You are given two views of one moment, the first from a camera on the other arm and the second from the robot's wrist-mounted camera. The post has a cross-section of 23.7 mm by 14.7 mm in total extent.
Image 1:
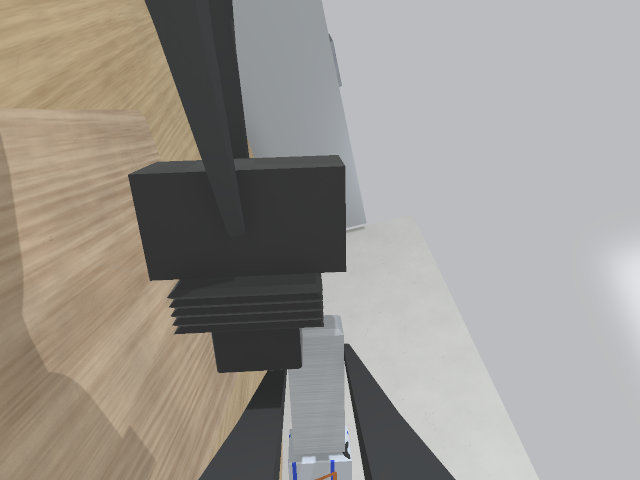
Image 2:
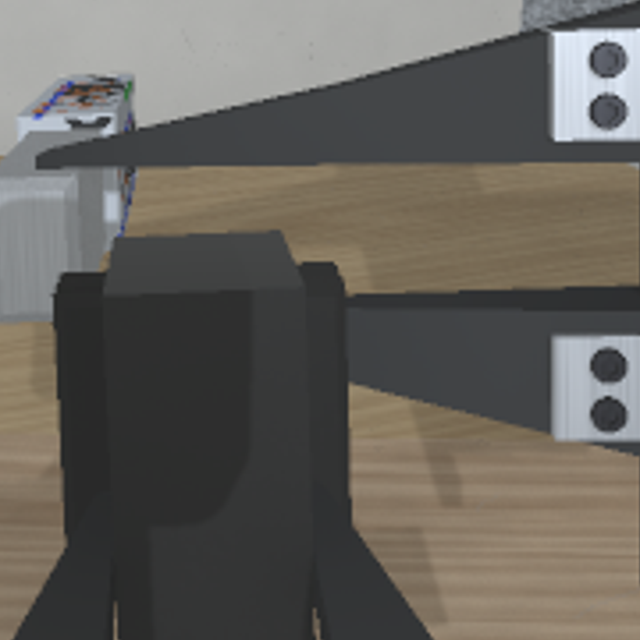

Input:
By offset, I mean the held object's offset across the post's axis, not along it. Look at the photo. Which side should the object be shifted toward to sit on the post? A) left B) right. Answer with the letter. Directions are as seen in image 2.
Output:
A

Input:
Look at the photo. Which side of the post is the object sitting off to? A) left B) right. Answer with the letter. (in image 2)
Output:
B

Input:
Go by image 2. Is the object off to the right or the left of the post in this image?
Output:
The right

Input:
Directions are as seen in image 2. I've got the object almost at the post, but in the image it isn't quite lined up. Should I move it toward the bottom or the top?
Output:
top

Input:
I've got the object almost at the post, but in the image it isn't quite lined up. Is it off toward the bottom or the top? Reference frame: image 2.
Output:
bottom
